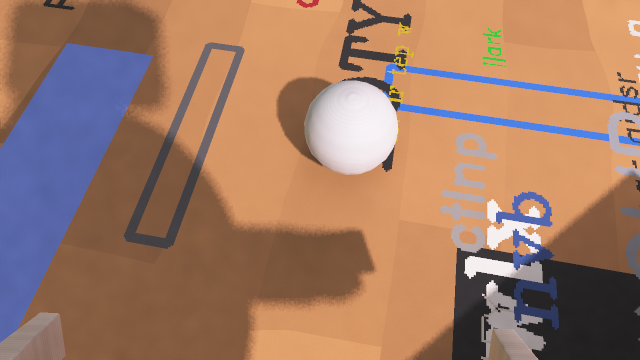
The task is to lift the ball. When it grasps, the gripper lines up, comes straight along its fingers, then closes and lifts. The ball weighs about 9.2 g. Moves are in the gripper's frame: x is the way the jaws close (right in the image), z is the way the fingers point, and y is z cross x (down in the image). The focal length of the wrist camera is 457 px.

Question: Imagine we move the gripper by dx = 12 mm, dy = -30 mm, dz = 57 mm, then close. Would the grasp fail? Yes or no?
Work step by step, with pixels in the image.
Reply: Open fingertips: (194, 141) and (480, 149)
Their height above the table: 22 mm
Way in: clear.
The fingers overlap it by 3 mm from their tips.
They meet a corner or a slope.
That's too steep for friction to hold.
Answer: Yes

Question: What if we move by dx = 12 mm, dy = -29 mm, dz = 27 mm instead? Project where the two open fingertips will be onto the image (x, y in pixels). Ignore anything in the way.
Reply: (155, 168) and (516, 179)

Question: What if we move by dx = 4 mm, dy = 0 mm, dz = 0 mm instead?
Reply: (80, 335) and (507, 351)
